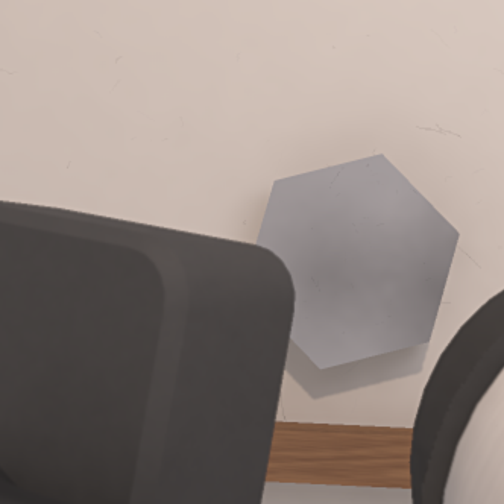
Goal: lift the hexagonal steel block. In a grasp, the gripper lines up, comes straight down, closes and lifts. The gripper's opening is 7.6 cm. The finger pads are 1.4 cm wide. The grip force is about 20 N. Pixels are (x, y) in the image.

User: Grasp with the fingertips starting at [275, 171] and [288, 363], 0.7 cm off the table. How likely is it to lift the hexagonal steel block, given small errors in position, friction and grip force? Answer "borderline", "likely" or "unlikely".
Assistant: unlikely
